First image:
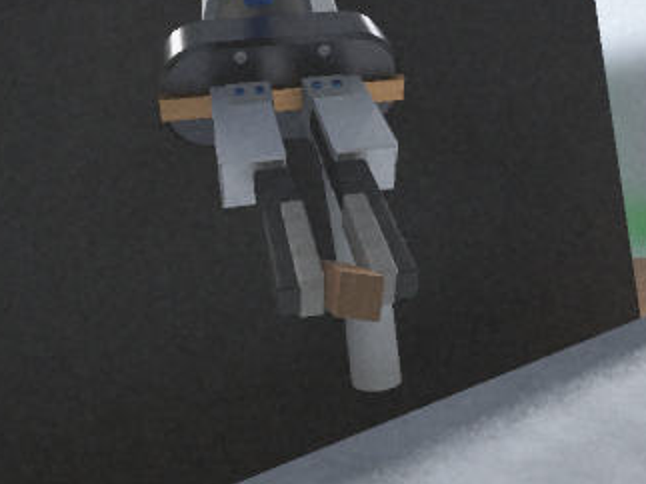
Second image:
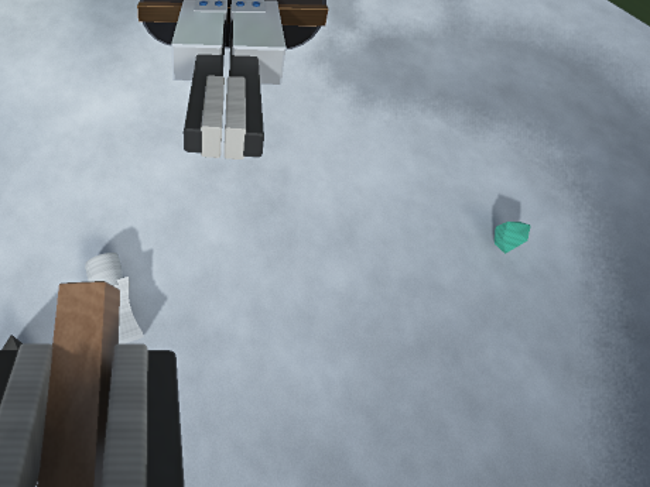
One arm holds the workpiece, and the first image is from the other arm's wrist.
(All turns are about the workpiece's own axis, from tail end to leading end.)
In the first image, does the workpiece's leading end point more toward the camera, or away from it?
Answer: Toward
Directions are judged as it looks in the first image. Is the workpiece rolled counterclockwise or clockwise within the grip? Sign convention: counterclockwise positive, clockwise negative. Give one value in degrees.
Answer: -14
